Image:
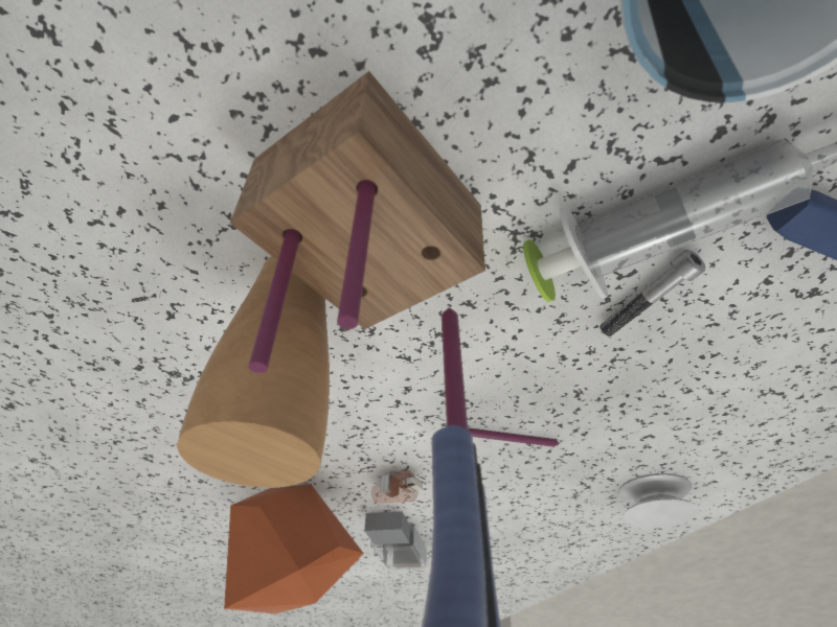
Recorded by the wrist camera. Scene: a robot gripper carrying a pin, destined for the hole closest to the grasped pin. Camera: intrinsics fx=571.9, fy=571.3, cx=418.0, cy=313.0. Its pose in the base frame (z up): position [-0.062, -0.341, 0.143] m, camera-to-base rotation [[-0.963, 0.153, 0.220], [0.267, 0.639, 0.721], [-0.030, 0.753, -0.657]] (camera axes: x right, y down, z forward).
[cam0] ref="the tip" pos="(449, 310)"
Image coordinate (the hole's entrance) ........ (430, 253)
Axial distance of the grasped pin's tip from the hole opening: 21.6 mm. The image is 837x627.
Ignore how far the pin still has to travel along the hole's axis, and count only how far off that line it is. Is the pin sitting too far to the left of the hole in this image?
No
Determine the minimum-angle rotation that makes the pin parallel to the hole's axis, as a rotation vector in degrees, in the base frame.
[-10, 4, 0]
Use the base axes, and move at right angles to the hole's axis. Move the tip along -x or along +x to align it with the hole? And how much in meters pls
0.0050 m +x
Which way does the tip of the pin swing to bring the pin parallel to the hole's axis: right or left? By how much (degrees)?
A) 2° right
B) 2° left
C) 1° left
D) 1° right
A
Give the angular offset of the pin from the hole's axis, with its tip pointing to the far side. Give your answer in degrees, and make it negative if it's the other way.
10
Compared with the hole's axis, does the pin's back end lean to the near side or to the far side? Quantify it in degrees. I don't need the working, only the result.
10° to the near side
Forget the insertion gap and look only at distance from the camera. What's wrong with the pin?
Too close to the camera.
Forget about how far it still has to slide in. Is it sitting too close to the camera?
Yes
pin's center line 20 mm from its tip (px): (453, 367)
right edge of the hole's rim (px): (440, 253)
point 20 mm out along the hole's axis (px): (429, 308)
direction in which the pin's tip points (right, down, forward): [0.00, -0.62, 0.78]
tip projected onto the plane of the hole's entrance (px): (448, 249)
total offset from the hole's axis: 0.0050 m
